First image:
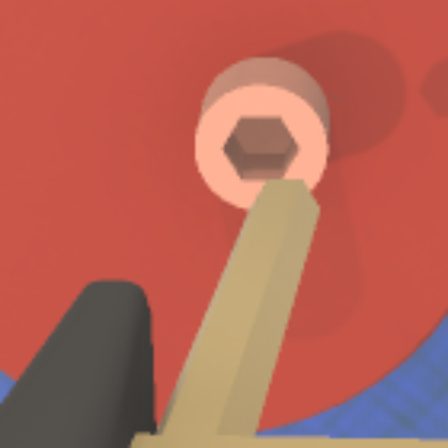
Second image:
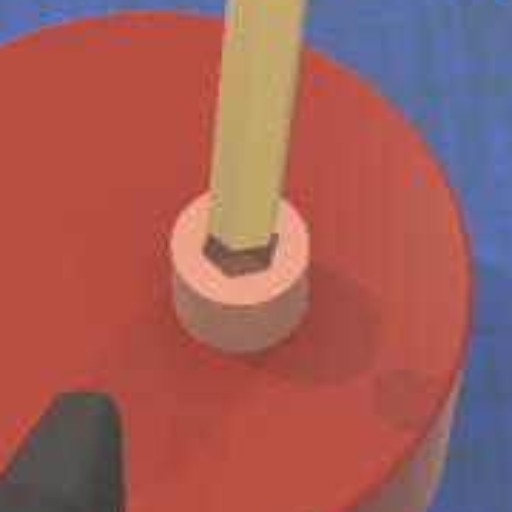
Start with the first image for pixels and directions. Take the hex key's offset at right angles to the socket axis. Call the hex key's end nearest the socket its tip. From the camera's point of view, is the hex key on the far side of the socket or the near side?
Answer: The far side

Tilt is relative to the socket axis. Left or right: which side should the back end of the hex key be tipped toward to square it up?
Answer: Right

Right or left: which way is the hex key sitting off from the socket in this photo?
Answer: right

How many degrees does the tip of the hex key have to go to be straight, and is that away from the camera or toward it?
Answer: 7°, toward the camera
